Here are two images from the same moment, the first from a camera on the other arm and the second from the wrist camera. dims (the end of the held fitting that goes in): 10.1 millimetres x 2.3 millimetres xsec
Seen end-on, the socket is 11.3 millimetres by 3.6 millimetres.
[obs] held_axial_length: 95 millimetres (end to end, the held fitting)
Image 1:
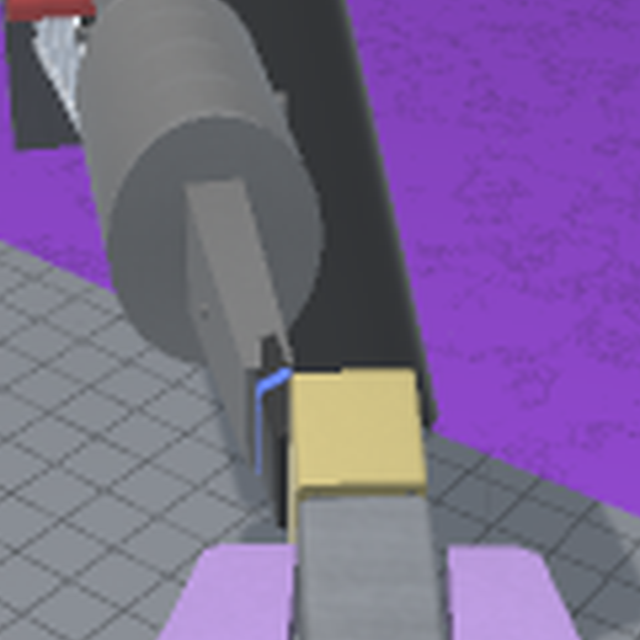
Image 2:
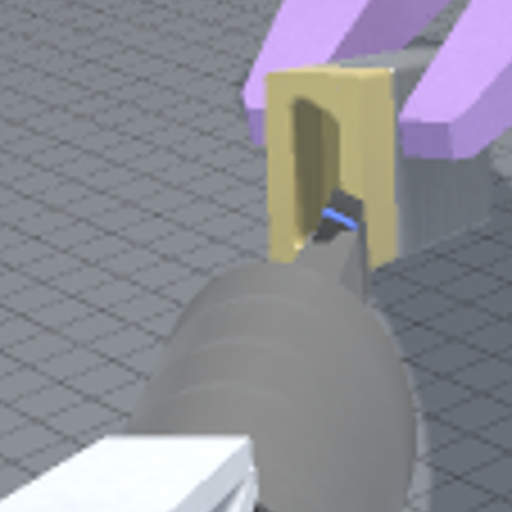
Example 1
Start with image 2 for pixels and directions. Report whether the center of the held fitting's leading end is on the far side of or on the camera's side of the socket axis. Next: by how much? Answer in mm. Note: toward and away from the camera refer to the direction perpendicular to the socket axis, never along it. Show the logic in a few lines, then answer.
Image 2: tip at [354, 246], socket at [314, 174]
Image 1: tip at [291, 481], socket at [349, 449]
Let g be the gap along the axis, d the offset away from image 2's camera, and s the offset downward in image 2
s ≈ 6.2 mm
In image 2 it looks -1.3 mm out along the axis: 0.33 g + 0.94 d - 0.04 s = -1.3
In image 1 it looks -1.9 mm out along the axis: 0.79 g - 0.25 d - 0.56 s = -1.9
Solving: g = 1.5 mm, d = -1.6 mm
So: Camera's side, 1.6 mm
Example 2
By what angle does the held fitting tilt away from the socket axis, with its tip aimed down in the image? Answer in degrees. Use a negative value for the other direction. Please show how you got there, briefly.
Tip at [354, 246]
30 mm back along its center line: [292, 411]
If it were straight, that would be at [217, 298]
The difference has a component of 131.5 px down in the image
At about 14.9 px/mm, that's 131.5 / 14.9 = 8.8 mm
Its tail end leans asin(8.8 / 30) = 17° that way, so its tip points up in the image
So: -17
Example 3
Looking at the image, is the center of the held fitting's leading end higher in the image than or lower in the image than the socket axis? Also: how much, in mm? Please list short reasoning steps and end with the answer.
Tip at [354, 246], socket at [314, 174]
Gap along the axis ≈ 1.5 mm
Pushed straight in, it lands at [360, 244]
Its miss has a component of 80.7 px down in the image
Scale that way ≈ 13.06 px/mm
Offset = 80.7 / 13.06 = 6.2 mm
So: Lower, 6.2 mm
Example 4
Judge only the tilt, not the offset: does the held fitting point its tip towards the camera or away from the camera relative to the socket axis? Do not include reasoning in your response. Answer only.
Away
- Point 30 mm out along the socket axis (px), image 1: [324, 134]
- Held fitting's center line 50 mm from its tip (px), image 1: [182, 140]
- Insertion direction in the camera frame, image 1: [0.07, 0.62, -0.79]
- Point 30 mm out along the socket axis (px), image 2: [172, 215]
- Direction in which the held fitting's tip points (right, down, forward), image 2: [0.00, -0.52, 0.86]
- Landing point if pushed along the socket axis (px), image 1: [292, 499]
